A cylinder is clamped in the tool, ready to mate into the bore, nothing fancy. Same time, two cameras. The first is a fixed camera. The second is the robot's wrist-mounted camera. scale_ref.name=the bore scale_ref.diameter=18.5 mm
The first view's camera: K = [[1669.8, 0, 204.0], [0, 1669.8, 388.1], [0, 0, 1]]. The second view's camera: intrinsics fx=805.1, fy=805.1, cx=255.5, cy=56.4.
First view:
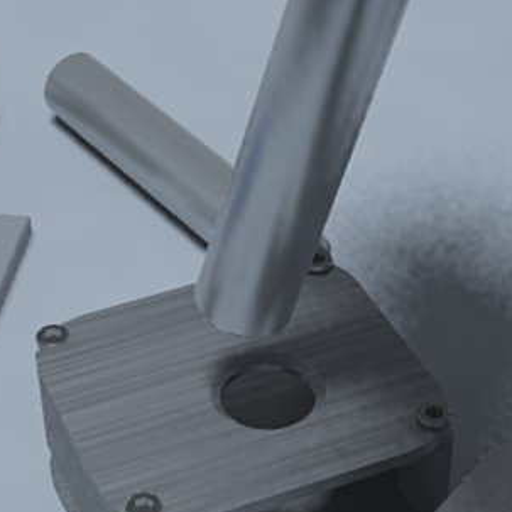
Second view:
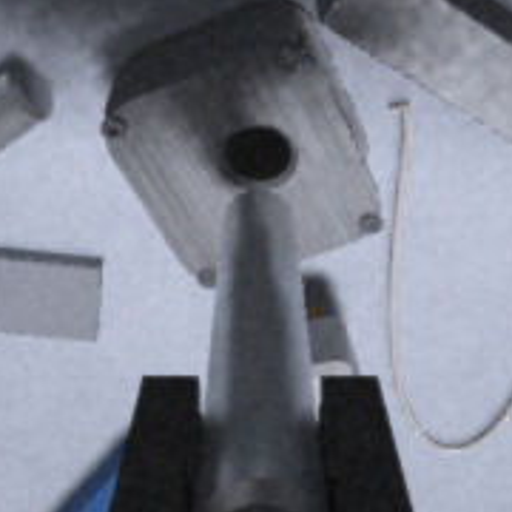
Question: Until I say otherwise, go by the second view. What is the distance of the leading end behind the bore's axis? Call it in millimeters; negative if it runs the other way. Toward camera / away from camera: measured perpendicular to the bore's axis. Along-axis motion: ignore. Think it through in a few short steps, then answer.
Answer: The second view: leading end at x=258, y=220, bore at x=257, y=158
The first view: leading end at x=239, y=311, bore at x=268, y=390
Let g be the gap along the axis, d the offset away from the second view's camera, and s the offset to the right in the second view
s ≈ 0.2 mm
In the second view it looks 15.6 mm out along the axis: 0.58 g + 0.82 d = 15.6
In the first view it looks 14.6 mm out along the axis: 0.74 g - 0.68 s = 14.6
Solving: g = 19.9 mm, d = 4.9 mm
Answer: 4.9
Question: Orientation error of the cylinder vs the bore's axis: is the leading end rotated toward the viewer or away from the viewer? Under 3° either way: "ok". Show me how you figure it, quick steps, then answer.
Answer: Leading end at x=258, y=220
50 mm back along its center line: x=259, y=328
If it were straight, that would be at x=259, y=385
The difference has a component of 49.4 px toward the viewer
At about 3.62 px/mm, that's 49.4 / 3.62 = 13.6 mm
Its rear end leans asin(13.6 / 50) = 16° that way, so its leading end points away from the viewer
Answer: away
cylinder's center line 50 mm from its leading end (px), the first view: x=318, y=84
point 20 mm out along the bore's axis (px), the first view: x=267, y=310
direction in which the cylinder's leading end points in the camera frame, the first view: [-0.24, 0.71, 0.66]
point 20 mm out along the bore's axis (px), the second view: x=257, y=204
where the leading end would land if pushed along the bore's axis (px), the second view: x=258, y=173
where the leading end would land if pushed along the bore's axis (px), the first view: x=241, y=391
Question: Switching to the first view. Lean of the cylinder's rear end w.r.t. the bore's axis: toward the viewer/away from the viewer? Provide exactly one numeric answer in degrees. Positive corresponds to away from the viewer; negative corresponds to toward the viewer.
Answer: 0
